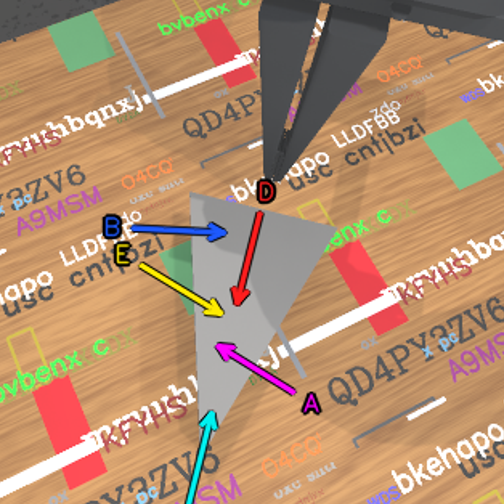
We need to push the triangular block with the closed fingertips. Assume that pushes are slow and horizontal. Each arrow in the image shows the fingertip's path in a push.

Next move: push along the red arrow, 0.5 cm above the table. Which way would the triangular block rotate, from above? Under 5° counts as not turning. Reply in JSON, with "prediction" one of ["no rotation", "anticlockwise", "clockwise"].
{"prediction": "no rotation"}
